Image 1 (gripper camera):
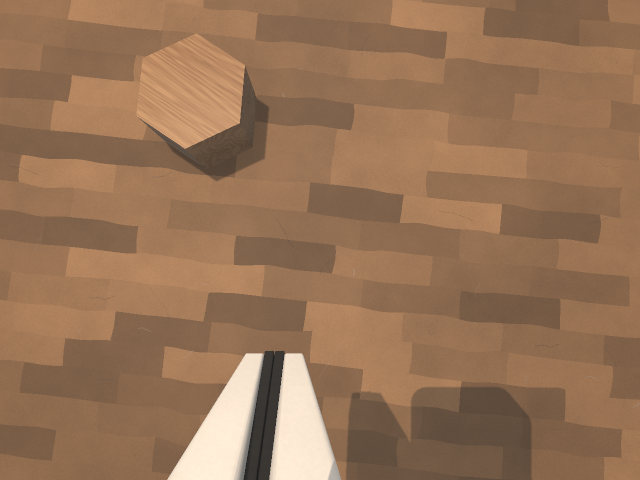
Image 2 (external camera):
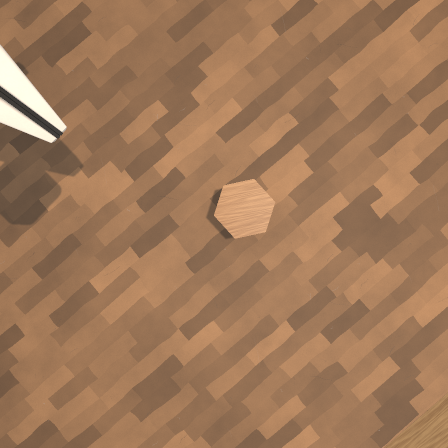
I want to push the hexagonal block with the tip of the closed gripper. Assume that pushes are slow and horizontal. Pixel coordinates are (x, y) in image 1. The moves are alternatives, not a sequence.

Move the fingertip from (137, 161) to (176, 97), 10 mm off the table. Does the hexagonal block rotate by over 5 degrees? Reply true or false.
true

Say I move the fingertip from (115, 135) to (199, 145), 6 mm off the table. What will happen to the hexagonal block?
It slides, and turns counterclockwise by about 35° (seen from above).

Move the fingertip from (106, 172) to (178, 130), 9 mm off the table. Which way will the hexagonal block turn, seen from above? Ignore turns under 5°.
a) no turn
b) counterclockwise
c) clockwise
a
